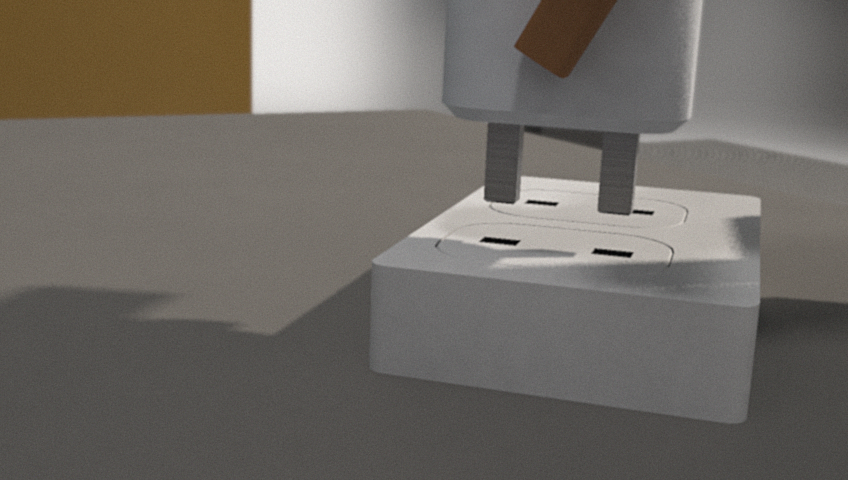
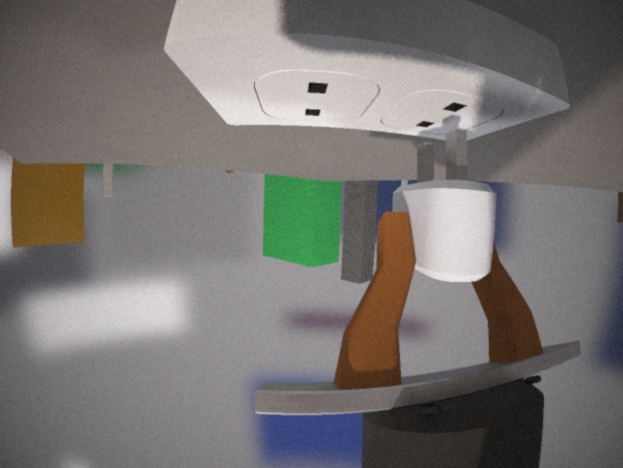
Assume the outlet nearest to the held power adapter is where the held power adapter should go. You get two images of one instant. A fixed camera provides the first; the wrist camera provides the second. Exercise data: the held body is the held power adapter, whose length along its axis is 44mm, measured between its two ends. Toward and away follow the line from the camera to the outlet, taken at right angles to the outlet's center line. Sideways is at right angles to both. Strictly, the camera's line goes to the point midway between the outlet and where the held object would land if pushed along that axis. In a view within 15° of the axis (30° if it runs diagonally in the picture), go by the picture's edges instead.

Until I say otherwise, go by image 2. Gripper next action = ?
It's lined up and straight, so push it straight in.

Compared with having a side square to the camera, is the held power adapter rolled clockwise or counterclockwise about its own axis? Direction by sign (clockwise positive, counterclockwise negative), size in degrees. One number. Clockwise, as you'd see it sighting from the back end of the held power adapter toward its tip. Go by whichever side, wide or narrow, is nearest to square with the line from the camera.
29
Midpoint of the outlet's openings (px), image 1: (555, 247)
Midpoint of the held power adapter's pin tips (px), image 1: (557, 207)
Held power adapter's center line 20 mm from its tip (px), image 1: (564, 102)
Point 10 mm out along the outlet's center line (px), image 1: (558, 196)
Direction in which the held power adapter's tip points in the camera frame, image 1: [-0.04, 0.97, 0.23]
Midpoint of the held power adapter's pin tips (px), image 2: (439, 138)
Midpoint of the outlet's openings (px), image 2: (438, 116)
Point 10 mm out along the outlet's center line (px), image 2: (439, 144)
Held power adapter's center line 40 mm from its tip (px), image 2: (435, 255)
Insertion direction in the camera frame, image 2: [0.03, -0.99, -0.11]
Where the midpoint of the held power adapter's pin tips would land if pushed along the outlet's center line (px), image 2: (438, 116)
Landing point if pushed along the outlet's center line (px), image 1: (554, 246)

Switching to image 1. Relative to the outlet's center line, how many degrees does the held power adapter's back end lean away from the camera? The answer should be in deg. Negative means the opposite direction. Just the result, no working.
0

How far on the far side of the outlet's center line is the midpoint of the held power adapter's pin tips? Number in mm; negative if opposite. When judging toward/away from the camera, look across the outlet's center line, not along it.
0
